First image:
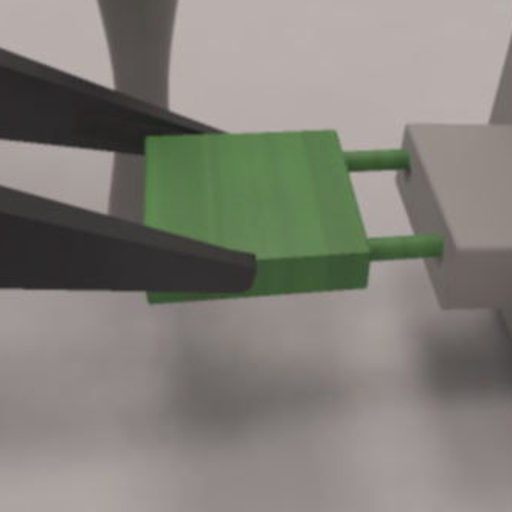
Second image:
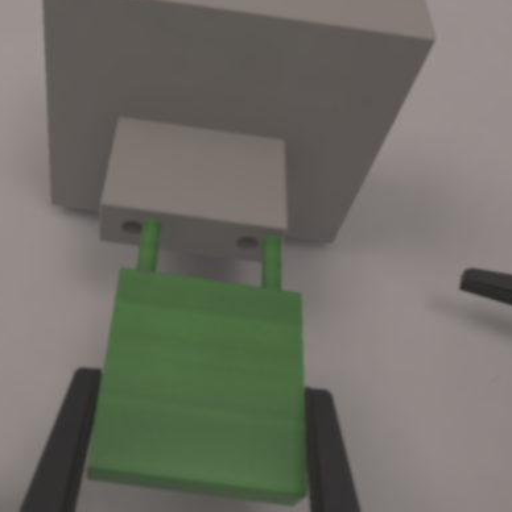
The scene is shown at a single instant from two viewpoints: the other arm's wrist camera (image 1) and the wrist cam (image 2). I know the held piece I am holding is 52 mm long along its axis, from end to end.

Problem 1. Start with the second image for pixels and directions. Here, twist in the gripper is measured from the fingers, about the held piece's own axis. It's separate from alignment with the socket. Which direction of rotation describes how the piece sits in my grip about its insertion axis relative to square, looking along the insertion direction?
Clockwise

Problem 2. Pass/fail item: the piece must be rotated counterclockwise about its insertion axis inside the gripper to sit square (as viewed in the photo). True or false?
True

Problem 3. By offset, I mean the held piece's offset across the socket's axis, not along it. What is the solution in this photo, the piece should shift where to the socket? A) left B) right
A

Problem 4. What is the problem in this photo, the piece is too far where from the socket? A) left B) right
B

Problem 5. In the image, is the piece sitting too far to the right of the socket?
Yes

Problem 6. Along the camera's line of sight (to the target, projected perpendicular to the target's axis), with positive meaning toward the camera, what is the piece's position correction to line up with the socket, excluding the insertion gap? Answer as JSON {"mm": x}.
{"mm": -5.5}

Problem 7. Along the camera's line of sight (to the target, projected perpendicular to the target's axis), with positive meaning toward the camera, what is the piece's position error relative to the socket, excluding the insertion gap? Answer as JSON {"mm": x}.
{"mm": 5.5}

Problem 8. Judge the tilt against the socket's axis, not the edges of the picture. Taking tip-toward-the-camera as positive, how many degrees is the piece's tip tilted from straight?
4 degrees

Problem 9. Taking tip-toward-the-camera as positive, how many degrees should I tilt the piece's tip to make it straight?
-4 degrees

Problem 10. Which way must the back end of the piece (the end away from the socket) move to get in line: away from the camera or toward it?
Toward it
